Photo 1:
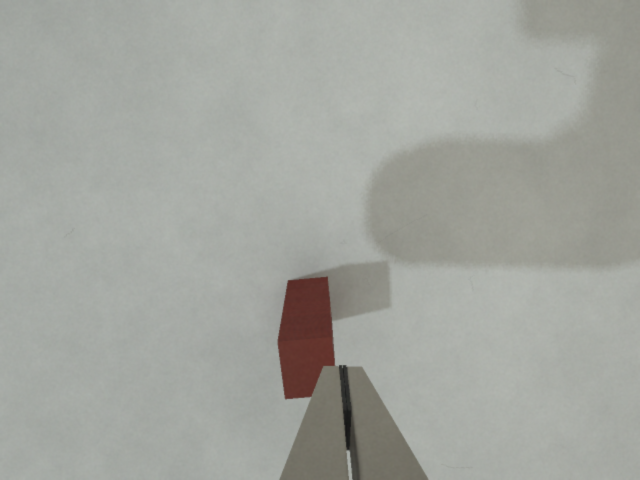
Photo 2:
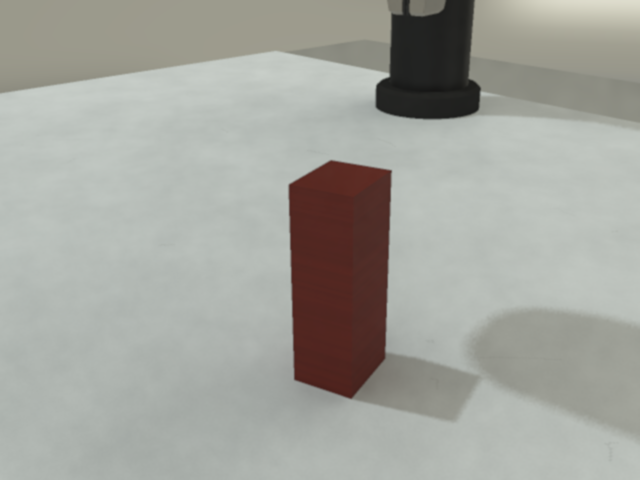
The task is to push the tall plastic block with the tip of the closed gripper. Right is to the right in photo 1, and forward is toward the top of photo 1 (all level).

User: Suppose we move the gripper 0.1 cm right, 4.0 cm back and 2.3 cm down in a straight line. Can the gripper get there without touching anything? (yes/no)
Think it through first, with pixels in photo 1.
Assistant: Path of the gripper's tip: [341, 383] to [341, 441]
Height above the table: 12.4 cm to 10.0 cm
Nothing is in the way.
Answer: yes
